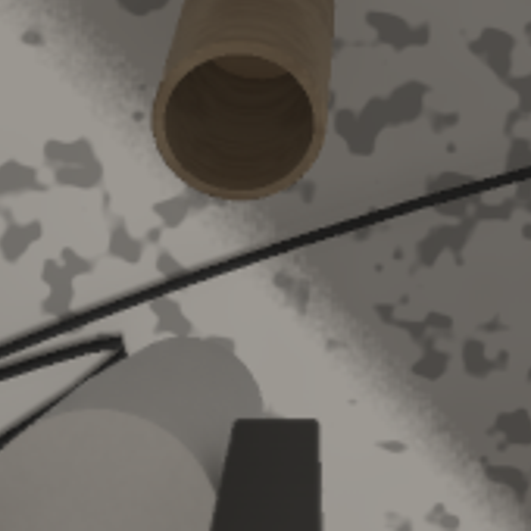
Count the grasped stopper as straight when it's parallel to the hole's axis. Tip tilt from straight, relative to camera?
19.2° away from the camera.
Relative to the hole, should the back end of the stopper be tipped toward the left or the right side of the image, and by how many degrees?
Toward the right side, 8.1 degrees
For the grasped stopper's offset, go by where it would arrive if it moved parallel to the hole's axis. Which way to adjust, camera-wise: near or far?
Near.
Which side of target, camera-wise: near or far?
Far.
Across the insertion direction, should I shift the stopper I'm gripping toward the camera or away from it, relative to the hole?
I should shift it toward the camera.
